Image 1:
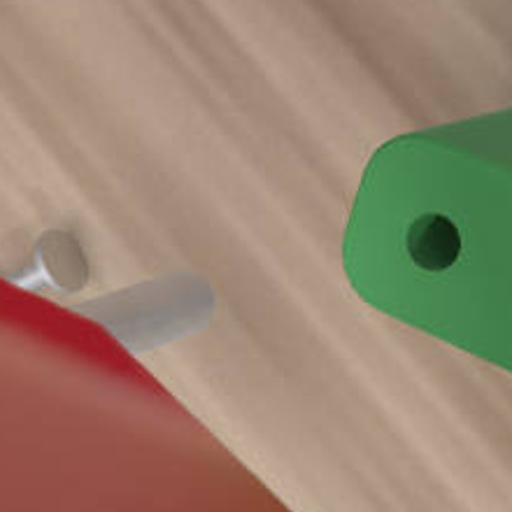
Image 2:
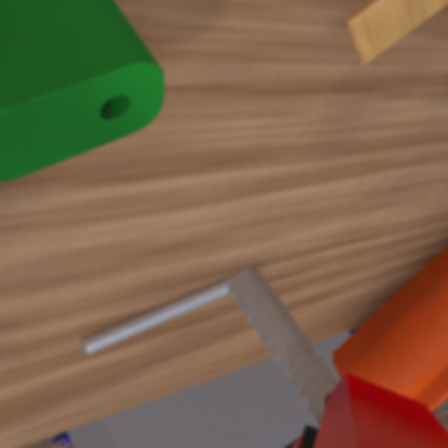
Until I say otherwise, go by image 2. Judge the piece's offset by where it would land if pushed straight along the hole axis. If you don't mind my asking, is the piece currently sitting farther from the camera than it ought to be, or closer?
farther

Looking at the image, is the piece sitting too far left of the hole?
No

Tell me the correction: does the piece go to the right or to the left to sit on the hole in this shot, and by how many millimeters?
To the left, 2.3 millimeters

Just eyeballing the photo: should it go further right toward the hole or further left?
It should go further left.

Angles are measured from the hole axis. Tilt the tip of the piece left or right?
Right

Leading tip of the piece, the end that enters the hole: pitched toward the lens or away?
Away
